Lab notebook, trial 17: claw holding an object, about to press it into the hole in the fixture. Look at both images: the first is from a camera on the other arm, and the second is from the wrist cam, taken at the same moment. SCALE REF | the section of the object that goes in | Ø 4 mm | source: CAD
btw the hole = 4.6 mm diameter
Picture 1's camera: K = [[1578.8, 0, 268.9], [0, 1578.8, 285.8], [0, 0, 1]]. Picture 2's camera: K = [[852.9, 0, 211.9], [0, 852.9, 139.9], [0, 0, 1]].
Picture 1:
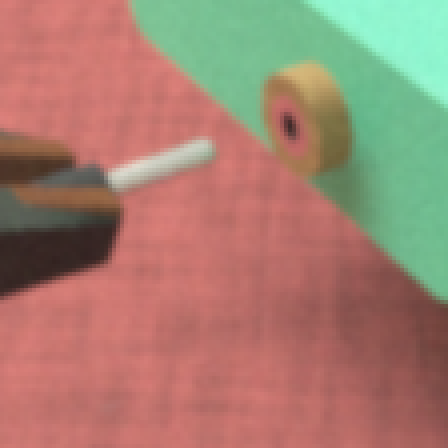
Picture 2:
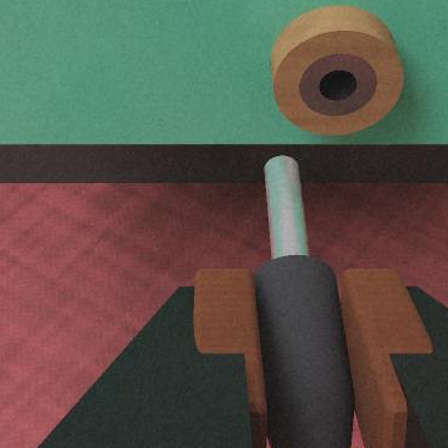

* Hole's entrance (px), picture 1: [290, 126]
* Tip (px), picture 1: [211, 150]
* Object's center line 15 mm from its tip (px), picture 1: [121, 183]
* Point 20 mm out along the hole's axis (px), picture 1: [168, 169]
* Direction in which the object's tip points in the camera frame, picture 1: [0.84, -0.35, 0.42]
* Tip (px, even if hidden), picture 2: [280, 165]
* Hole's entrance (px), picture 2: [337, 85]
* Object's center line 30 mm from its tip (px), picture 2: [304, 386]
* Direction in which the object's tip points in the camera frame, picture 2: [-0.01, -0.64, 0.76]
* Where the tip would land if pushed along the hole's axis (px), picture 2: [276, 117]
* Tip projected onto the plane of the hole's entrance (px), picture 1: [263, 132]
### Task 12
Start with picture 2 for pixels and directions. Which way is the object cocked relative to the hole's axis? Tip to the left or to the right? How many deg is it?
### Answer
Left, 0.5°
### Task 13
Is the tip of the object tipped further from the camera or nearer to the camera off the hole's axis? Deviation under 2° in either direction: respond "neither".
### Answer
neither
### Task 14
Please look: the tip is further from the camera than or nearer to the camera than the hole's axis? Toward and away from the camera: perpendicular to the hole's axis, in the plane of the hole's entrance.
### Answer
Further
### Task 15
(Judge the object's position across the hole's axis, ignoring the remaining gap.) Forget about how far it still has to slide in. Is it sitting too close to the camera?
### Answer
No
